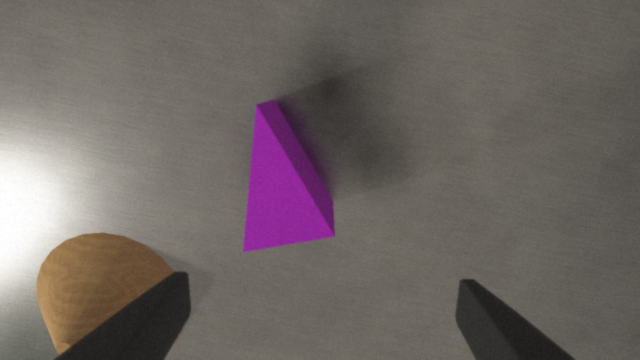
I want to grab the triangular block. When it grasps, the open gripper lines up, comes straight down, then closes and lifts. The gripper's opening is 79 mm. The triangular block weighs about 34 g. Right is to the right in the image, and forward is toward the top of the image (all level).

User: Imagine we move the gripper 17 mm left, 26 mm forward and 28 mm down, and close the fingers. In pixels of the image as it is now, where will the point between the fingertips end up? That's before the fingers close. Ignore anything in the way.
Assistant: [275, 185]

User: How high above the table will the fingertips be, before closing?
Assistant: 42 mm

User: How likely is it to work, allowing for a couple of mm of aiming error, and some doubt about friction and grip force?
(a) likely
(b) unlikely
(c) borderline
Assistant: c

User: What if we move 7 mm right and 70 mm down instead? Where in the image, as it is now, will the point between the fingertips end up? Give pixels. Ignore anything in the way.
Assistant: [339, 213]

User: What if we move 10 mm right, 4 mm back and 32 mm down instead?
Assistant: [350, 256]
